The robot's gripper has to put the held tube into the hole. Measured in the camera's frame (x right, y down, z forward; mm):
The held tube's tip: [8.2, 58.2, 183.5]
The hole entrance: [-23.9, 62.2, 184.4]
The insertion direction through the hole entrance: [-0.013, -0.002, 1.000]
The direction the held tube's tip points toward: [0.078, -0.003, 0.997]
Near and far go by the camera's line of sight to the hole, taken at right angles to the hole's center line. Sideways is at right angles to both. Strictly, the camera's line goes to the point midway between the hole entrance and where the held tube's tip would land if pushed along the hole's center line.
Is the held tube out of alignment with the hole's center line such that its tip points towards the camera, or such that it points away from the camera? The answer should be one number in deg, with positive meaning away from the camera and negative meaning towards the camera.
-1
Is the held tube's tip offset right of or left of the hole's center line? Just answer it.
right
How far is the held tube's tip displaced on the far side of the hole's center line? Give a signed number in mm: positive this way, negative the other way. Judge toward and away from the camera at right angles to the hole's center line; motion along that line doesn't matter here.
-6.8
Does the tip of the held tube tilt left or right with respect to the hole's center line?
right
